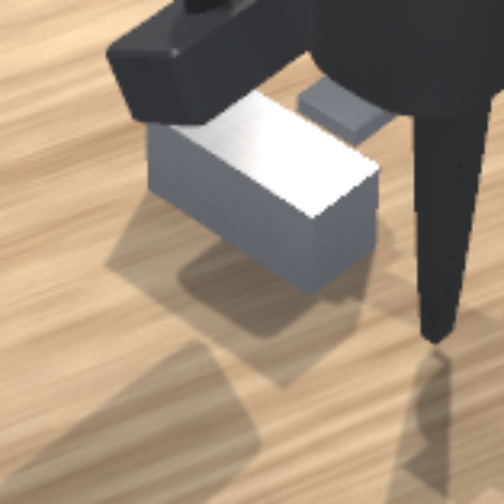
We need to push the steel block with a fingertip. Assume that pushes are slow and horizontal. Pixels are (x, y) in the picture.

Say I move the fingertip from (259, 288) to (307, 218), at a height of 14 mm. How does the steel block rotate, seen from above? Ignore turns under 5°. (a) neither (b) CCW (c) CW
b
